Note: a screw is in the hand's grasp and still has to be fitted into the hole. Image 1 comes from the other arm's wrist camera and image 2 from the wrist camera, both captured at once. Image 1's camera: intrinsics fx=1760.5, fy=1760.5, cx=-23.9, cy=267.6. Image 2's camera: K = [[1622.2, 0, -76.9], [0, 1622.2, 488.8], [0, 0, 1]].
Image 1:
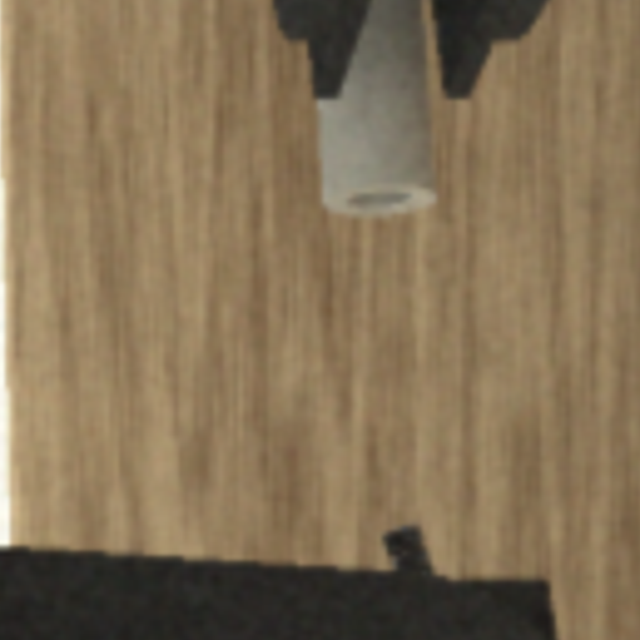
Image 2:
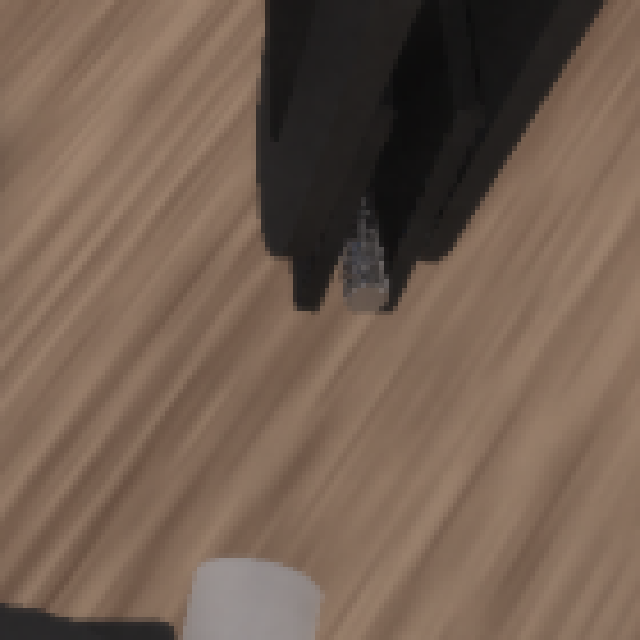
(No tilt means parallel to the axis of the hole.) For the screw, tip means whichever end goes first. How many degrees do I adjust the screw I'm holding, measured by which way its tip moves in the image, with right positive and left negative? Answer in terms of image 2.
-12°
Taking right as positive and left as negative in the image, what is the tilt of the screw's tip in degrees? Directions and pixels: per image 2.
12°
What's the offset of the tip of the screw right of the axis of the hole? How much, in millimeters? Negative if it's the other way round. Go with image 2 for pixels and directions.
3.5
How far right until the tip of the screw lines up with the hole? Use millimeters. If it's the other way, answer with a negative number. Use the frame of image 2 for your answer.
-3.5
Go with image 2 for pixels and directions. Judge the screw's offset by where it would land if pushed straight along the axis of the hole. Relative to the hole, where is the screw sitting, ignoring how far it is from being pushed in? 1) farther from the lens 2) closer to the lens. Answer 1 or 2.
1
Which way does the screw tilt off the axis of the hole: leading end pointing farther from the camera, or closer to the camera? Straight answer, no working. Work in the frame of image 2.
closer
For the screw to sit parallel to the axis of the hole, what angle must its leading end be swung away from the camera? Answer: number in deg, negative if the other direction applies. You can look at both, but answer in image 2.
11
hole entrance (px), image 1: (380, 200)
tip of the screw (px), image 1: (400, 531)
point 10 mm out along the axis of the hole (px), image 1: (388, 338)
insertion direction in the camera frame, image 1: [0.00, -0.97, 0.24]
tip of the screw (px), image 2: (366, 300)
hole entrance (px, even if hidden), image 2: (257, 585)
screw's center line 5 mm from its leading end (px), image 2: (359, 249)
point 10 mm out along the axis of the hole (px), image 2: (284, 447)
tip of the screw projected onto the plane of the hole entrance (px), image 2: (313, 604)
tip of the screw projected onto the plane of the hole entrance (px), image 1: (382, 214)
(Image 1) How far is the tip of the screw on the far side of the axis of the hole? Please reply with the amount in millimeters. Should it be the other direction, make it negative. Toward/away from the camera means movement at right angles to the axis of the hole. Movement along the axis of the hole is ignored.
3.8
